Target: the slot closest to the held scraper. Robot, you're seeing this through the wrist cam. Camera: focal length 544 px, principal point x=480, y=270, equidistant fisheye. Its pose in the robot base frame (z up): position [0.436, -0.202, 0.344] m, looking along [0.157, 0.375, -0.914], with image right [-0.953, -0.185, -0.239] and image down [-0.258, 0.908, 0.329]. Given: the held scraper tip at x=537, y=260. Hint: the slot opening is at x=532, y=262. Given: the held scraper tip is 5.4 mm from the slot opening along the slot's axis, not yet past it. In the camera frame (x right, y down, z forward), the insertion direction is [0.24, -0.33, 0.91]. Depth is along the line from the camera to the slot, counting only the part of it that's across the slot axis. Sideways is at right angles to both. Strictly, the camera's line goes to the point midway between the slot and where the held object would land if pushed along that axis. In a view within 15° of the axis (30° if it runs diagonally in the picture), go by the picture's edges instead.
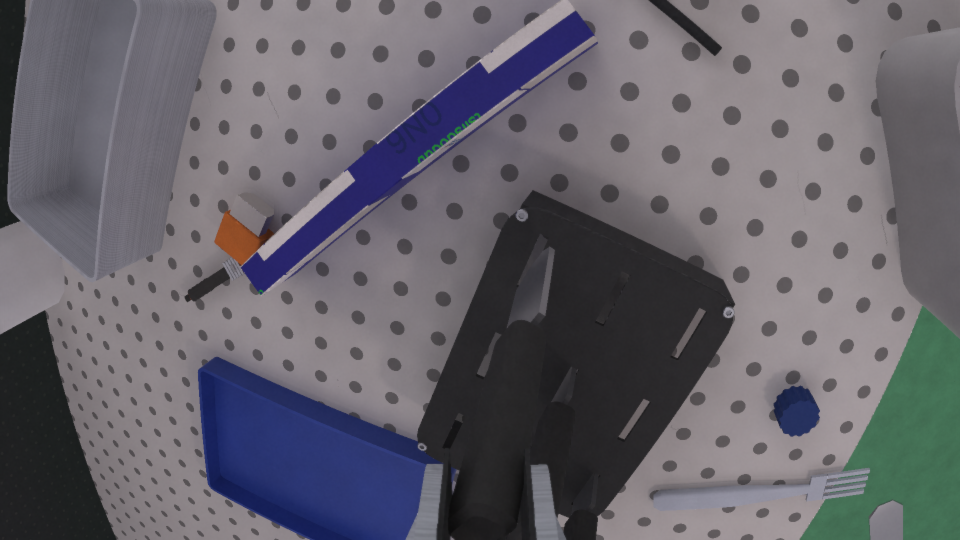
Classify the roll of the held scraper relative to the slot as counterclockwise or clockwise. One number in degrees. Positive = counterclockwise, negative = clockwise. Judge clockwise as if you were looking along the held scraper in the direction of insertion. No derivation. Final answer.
-11
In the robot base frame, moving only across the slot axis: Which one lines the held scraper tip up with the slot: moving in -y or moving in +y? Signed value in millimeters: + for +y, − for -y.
3.2
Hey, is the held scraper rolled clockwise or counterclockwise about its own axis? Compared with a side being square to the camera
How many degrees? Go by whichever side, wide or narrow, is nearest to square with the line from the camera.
23° clockwise
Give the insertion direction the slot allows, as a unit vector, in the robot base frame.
[0.00, 0.00, -1.00]
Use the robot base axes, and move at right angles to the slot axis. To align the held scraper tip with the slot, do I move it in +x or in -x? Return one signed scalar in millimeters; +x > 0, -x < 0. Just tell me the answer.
2.1
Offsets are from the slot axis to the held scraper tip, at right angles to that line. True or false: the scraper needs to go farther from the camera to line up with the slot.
True
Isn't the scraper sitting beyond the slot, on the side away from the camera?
No
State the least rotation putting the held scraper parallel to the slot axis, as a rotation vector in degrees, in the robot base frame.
[9, 5, 0]
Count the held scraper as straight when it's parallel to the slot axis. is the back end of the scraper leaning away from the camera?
yes
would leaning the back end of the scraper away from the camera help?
no
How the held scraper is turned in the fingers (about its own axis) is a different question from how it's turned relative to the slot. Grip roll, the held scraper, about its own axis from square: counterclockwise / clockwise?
Clockwise
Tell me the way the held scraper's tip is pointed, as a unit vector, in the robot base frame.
[0.08, -0.15, -0.99]
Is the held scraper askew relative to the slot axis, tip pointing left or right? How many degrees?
6° left
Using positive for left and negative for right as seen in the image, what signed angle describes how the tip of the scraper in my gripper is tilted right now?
6°
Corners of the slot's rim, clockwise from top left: x=539, y=233, x=548, y=237, x=524, y=290, x=516, y=286
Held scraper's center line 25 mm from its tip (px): x=530, y=293
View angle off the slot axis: 20°
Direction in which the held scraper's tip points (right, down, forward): [0.18, -0.48, 0.86]
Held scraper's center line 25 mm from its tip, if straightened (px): x=526, y=283
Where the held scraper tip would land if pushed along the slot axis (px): x=538, y=256
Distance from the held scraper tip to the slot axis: 3.8 mm
